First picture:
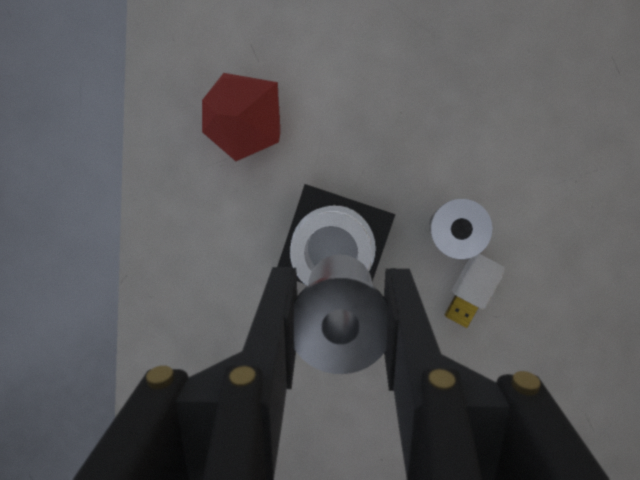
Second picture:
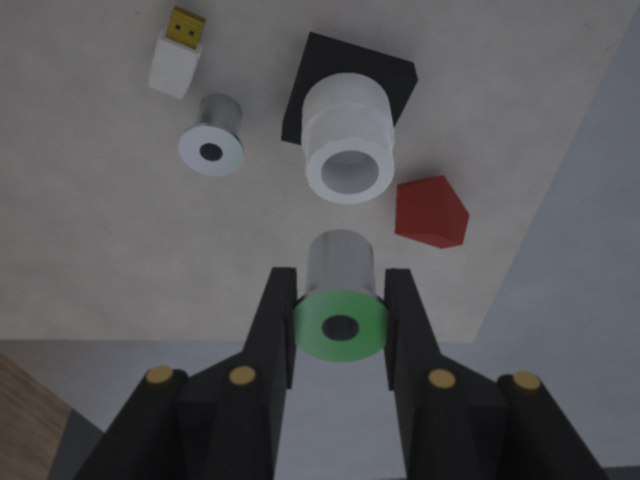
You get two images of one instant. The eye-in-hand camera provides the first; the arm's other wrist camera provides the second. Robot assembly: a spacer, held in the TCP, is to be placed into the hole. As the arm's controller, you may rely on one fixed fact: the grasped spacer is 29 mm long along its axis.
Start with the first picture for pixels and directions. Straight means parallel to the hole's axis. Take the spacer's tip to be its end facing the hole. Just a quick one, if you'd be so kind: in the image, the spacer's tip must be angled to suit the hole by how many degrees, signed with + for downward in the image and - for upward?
+12°
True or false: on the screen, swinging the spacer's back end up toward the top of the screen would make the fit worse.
False
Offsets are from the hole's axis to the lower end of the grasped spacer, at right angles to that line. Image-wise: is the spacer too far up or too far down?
Too far down
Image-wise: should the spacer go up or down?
Up
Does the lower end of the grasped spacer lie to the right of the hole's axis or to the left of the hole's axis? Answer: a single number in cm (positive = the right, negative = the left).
0.47
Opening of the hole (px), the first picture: (331, 253)
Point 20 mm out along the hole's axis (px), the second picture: (352, 212)
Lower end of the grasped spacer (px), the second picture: (340, 255)
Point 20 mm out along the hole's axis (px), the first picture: (328, 259)
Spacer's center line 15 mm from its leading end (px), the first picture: (340, 304)
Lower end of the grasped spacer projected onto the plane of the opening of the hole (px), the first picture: (342, 266)
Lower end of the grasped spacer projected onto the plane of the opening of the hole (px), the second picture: (337, 162)
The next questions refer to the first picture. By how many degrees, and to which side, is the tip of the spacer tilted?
2° to the left
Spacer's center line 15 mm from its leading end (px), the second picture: (340, 289)
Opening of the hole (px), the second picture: (349, 173)
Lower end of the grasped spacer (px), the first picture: (340, 284)
